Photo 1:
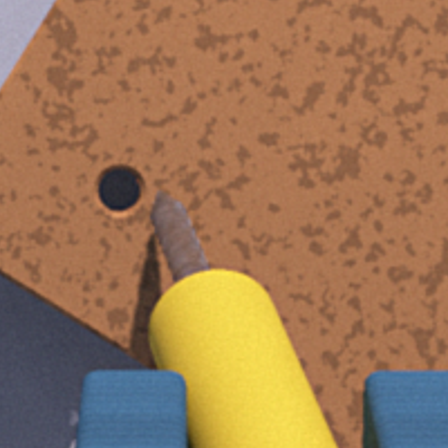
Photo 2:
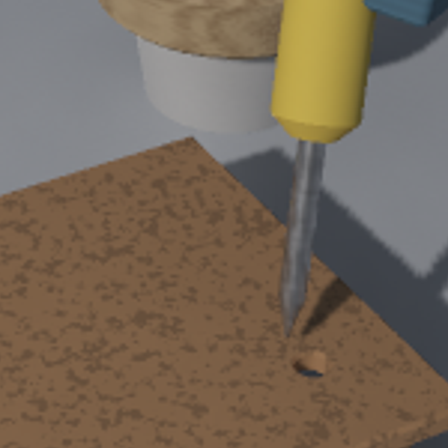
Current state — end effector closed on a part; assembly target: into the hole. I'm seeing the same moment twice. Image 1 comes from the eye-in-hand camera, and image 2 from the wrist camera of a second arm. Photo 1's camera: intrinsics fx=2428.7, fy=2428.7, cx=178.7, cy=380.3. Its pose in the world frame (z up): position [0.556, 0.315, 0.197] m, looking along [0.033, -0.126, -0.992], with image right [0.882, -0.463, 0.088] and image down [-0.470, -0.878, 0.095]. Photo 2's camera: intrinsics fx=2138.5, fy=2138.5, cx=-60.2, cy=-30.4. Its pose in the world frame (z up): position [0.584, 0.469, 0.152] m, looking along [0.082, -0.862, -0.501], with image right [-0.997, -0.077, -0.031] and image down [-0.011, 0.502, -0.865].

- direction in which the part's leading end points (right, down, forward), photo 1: [-0.17, -0.48, 0.86]
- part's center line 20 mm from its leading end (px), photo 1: (207, 315)
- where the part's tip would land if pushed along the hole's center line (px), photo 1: (157, 192)
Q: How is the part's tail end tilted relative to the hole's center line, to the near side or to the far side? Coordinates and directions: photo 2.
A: far side
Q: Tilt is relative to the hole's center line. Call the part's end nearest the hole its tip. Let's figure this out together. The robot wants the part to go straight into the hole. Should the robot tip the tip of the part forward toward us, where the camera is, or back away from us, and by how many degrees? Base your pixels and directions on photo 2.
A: Back away from us, 24 degrees.
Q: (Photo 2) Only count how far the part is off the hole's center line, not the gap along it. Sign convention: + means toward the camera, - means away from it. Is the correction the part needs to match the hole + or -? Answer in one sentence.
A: The correction is +.
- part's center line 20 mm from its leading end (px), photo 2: (313, 135)
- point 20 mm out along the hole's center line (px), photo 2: (324, 196)
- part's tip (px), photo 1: (159, 192)
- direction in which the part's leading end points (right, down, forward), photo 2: [-0.11, 0.99, 0.13]
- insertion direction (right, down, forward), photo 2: [0.03, 0.86, 0.50]
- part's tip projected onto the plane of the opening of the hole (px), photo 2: (285, 353)
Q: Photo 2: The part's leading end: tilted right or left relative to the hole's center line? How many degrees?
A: 3° left
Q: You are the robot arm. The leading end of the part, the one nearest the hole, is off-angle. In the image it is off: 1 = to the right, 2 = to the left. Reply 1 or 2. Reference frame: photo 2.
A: 2
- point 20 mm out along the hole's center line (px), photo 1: (139, 196)
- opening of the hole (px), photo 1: (120, 190)
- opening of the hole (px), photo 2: (312, 363)
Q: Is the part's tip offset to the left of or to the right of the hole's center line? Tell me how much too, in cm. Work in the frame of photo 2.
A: 0.3 cm left
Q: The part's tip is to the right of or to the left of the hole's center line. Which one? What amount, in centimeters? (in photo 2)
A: 0.3 cm left
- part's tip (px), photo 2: (286, 336)
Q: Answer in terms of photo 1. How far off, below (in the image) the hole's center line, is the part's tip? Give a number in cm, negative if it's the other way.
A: 0.0
